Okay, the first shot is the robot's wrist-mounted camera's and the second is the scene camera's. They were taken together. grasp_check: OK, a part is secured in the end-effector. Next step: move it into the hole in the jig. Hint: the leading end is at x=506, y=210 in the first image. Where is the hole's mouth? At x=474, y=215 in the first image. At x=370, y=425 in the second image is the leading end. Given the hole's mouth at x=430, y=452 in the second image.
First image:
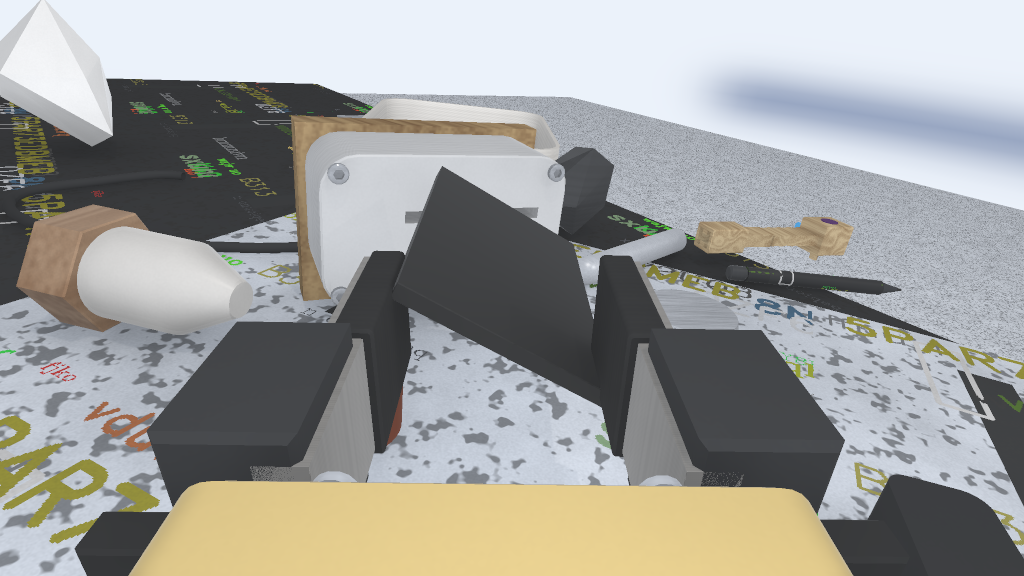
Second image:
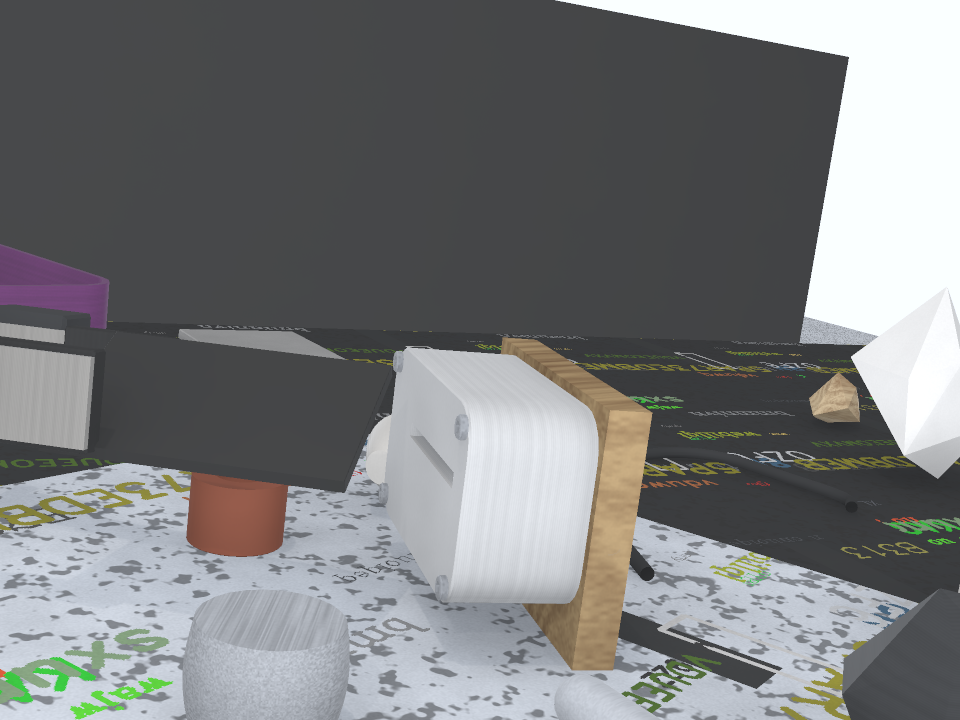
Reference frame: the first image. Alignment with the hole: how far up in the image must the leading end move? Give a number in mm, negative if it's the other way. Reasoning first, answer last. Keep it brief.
Leading end at x=506, y=210, hole at x=474, y=215
Gap along the axis ≈ 17.5 mm
Pushed straight in, it lands at x=485, y=194
Its miss has a component of 19.2 px up in the image
Scale that way ≈ 2.8 px/mm
Offset = 19.2 / 2.8 = 6.9 mm
Answer: -6.9
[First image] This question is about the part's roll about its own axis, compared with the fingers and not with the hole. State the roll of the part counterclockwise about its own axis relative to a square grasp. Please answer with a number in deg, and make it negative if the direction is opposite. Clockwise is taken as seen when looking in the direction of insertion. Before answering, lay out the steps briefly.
Across its leading end, its midline runs from x=439, y=170 to x=570, y=248
Square in the fingers, that would run from x=429, y=209 to x=583, y=212
So it's rolled about 31° clockwise
Answer: -31
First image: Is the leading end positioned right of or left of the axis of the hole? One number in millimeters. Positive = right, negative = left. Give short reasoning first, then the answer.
Leading end at x=506, y=210, hole at x=474, y=215
Gap along the axis ≈ 17.5 mm
Pushed straight in, it lands at x=485, y=194
Its miss has a component of 11.3 px right
Scale that way ≈ 2.77 px/mm
Offset = 11.3 / 2.77 = 4.1 mm
Answer: 4.1
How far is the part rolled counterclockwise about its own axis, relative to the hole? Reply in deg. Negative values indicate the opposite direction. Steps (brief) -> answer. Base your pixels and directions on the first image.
Across its leading end, its midline runs from x=439, y=170 to x=570, y=248
Matched to the hole, that would run from x=429, y=202 to x=582, y=219
So it's rolled about 25° clockwise
Answer: -25
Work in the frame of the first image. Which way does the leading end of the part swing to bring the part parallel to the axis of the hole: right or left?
left
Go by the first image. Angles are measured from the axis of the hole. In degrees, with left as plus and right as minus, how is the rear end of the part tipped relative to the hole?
+24°
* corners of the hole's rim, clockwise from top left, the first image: x=405, y=211, x=538, y=207, x=536, y=218, x=404, y=223
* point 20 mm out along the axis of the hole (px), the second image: x=355, y=449
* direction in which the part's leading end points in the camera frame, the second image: [0.98, 0.12, -0.13]
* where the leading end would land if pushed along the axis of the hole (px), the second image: x=436, y=429
